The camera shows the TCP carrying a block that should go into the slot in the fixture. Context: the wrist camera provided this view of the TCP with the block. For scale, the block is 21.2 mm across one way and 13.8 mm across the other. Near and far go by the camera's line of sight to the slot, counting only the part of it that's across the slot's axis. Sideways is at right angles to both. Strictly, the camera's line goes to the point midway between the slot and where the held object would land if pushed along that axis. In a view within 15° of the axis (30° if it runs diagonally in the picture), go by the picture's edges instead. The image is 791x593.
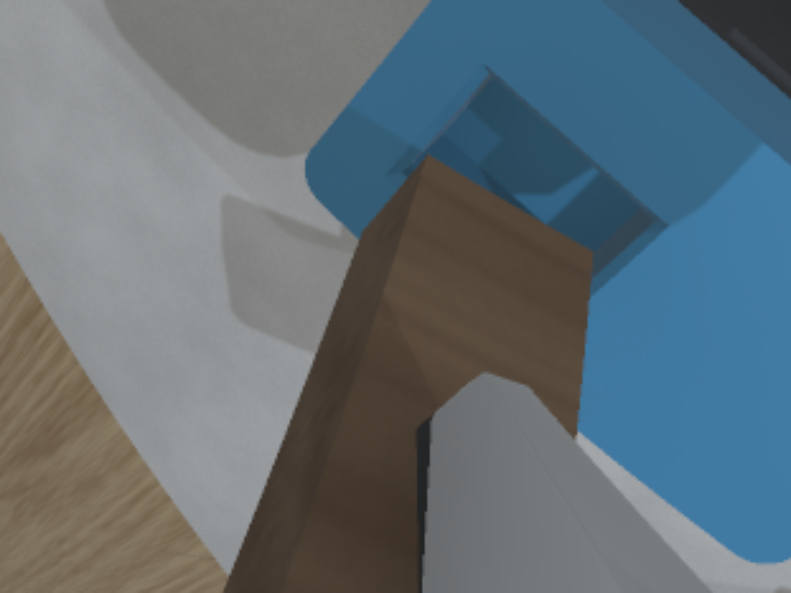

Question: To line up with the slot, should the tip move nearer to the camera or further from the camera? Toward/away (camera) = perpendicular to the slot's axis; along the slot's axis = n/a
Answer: Further
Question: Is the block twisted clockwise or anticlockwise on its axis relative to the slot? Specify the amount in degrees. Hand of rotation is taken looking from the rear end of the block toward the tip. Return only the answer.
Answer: 2 deg anticlockwise
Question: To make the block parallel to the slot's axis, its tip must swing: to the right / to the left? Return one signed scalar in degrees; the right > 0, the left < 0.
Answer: 16
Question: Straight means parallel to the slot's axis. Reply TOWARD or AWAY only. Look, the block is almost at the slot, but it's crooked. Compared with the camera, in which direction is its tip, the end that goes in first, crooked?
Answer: TOWARD
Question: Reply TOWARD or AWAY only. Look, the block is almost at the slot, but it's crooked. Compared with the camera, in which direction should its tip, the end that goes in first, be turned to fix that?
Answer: AWAY
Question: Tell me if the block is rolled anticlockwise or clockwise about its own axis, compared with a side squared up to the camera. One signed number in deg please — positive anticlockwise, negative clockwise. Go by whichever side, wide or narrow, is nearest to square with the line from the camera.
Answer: -24
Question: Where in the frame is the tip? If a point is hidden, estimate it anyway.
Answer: (477, 238)
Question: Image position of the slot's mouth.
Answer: (520, 202)
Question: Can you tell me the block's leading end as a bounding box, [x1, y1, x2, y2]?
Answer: [374, 158, 582, 309]
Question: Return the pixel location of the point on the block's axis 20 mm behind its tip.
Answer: (447, 369)
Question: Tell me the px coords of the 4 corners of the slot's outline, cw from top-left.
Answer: (485, 78), (653, 225), (553, 316), (397, 177)
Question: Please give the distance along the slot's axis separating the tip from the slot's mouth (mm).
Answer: 13.1
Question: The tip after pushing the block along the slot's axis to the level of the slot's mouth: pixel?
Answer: (516, 188)
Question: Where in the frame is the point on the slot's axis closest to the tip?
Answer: (481, 253)
